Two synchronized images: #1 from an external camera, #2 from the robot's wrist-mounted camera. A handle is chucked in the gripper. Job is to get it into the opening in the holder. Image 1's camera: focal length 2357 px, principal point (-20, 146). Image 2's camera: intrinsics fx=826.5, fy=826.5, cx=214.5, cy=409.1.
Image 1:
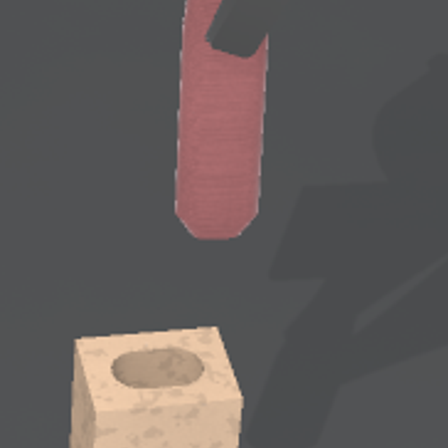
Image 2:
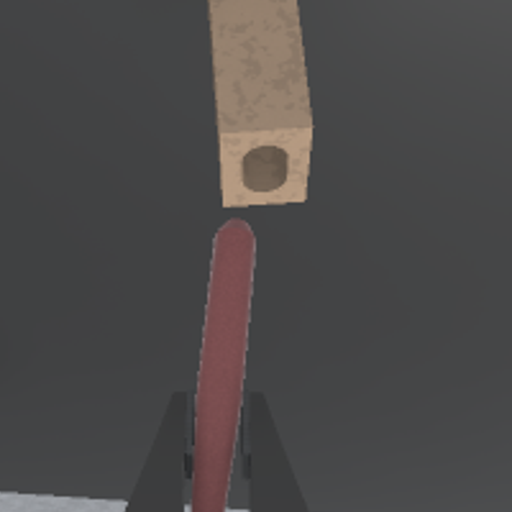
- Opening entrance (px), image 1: (157, 368)
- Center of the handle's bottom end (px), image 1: (215, 232)
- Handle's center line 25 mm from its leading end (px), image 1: (222, 95)
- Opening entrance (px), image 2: (264, 169)
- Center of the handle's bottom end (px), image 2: (236, 231)
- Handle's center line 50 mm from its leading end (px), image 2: (211, 473)
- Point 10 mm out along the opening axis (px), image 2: (268, 208)
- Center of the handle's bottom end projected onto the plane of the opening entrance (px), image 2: (229, 140)
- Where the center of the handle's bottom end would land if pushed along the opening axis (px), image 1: (206, 335)

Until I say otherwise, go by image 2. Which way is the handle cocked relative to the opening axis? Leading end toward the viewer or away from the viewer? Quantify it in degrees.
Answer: Away, 1°

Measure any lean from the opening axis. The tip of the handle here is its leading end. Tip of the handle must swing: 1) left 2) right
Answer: 1

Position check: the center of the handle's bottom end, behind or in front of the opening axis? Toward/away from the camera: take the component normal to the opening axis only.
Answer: In front

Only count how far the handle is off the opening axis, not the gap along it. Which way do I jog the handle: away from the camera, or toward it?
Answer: away
